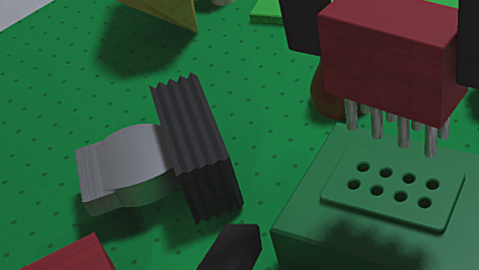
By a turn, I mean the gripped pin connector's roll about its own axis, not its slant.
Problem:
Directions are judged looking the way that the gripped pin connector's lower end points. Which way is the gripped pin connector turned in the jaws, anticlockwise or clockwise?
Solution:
clockwise
